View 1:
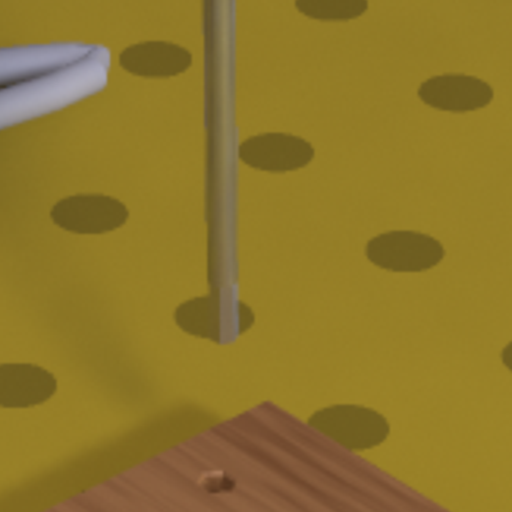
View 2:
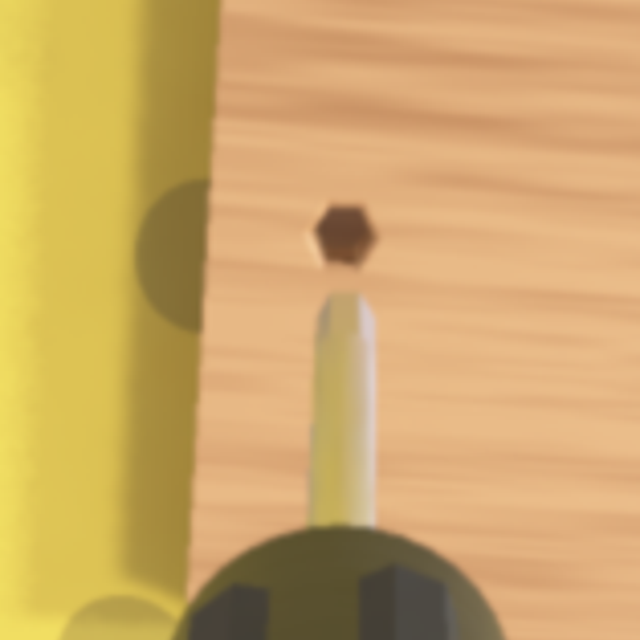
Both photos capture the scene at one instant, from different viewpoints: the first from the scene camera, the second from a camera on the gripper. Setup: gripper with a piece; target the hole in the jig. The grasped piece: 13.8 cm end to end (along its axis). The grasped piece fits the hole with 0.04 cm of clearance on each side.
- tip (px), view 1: (223, 337)
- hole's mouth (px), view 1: (217, 481)
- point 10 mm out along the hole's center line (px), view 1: (219, 425)
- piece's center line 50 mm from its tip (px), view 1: (219, 33)
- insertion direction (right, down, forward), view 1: [0.02, 0.77, 0.63]
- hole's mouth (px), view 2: (342, 236)
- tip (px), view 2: (344, 317)
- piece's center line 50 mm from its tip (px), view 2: (339, 587)
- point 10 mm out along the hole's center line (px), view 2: (344, 269)
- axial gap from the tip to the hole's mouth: 24.9 mm
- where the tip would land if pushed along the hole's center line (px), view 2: (340, 230)
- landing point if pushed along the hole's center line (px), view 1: (218, 479)
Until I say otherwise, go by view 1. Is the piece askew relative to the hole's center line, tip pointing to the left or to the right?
right
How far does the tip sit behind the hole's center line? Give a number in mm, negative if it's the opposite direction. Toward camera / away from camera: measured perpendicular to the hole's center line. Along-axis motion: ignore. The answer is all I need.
0.5
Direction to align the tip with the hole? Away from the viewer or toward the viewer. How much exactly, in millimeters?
toward, 0.5 mm
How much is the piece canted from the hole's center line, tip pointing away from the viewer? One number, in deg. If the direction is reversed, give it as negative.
1
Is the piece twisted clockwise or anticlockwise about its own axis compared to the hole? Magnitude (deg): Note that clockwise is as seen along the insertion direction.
anticlockwise, 4°
